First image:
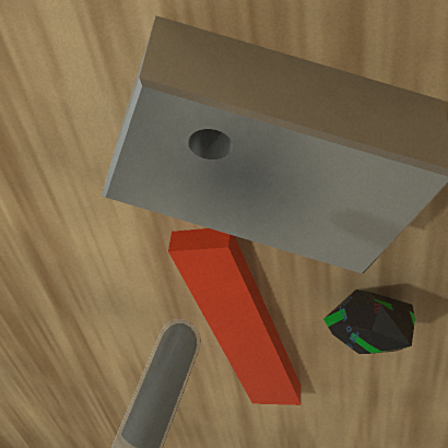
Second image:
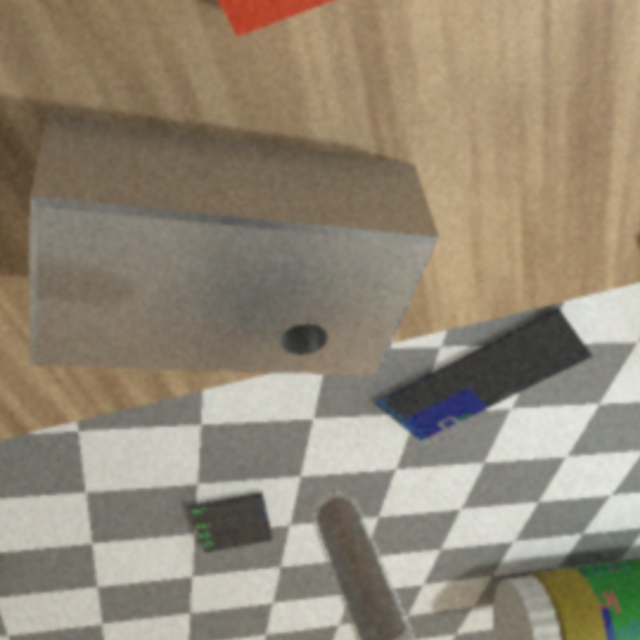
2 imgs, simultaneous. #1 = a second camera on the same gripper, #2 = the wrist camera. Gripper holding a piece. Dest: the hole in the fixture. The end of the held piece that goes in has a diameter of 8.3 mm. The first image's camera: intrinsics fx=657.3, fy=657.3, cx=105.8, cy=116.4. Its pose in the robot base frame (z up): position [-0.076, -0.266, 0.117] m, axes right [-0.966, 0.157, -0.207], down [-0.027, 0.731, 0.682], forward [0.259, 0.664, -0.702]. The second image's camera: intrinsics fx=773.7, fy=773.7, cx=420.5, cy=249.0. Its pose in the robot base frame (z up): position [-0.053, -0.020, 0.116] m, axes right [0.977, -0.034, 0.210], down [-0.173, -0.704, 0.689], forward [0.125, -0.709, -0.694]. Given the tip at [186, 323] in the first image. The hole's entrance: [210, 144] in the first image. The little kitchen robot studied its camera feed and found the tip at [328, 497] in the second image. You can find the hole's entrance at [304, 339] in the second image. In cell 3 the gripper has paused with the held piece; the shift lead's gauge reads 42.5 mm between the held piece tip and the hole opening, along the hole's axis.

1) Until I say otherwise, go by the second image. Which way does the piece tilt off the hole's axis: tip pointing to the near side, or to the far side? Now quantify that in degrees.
0.9 degrees to the near side
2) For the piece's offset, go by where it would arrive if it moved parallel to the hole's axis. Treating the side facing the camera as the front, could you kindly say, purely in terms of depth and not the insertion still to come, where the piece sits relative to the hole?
In front of it
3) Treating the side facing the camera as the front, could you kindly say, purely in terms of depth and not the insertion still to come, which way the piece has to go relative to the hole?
Toward the back
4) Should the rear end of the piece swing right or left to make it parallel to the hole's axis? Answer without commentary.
left
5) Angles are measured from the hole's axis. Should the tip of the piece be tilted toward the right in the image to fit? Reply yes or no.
yes
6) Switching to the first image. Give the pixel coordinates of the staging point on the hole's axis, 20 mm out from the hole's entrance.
[201, 210]
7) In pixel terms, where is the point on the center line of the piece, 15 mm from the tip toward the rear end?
[160, 390]
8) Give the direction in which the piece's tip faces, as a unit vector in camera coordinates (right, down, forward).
[0.42, -0.64, 0.65]
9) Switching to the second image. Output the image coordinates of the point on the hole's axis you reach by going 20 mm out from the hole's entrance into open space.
[314, 416]
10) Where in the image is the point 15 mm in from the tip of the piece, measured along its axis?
[360, 577]
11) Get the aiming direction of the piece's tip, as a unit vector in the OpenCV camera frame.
[-0.42, -0.65, 0.63]
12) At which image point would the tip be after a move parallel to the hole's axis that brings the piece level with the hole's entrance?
[303, 313]
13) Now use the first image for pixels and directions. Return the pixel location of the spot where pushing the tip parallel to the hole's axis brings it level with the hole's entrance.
[207, 168]
